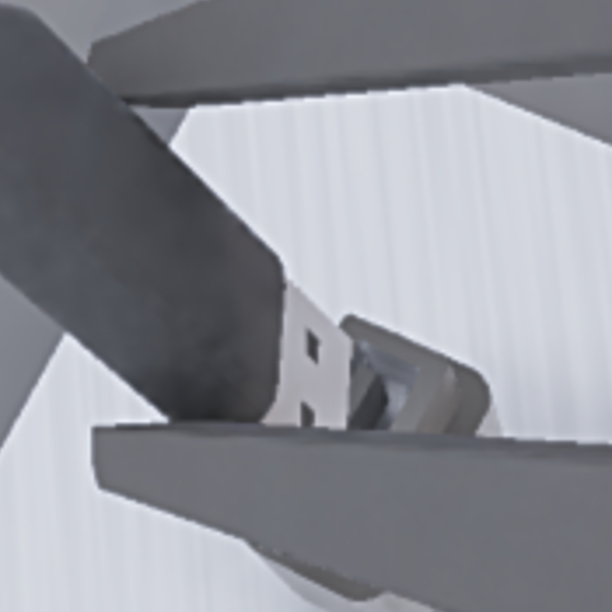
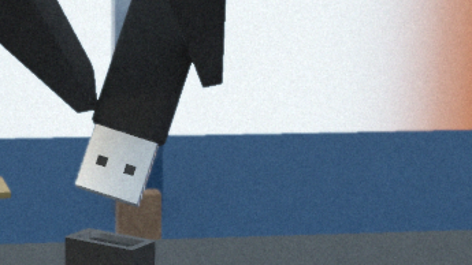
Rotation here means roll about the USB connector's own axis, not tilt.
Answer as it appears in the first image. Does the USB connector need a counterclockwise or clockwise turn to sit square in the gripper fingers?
clockwise
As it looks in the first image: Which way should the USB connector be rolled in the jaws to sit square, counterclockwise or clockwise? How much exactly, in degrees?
clockwise, 10 deg
